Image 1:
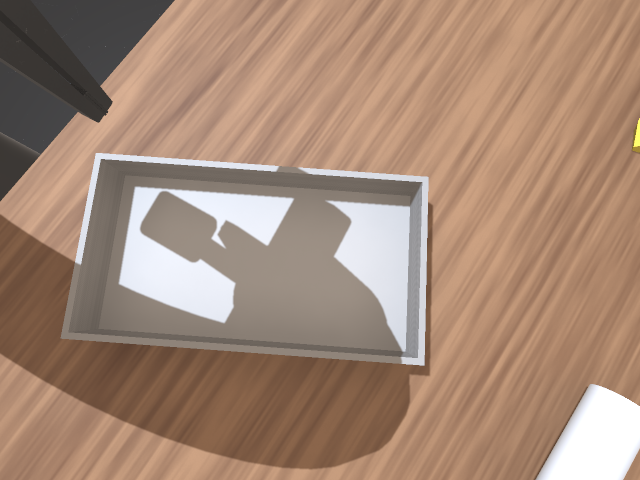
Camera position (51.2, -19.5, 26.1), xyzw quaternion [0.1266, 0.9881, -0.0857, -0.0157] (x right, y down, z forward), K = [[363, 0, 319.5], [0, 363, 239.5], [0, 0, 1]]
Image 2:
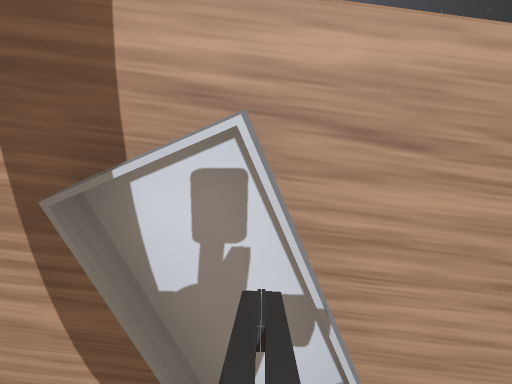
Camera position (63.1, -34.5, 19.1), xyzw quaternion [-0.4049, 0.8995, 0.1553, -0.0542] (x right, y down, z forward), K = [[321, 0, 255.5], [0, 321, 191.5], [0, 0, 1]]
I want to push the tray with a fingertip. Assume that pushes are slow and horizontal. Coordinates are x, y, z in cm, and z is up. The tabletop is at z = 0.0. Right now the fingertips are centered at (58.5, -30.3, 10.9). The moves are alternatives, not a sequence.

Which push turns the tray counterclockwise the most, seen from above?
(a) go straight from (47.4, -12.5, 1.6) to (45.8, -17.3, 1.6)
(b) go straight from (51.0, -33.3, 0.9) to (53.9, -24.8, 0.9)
(a)

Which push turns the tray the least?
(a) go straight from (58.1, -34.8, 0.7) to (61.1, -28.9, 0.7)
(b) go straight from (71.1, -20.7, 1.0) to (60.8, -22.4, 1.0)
(b)

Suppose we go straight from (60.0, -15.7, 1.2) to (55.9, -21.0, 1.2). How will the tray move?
It slides along with almost no turn.
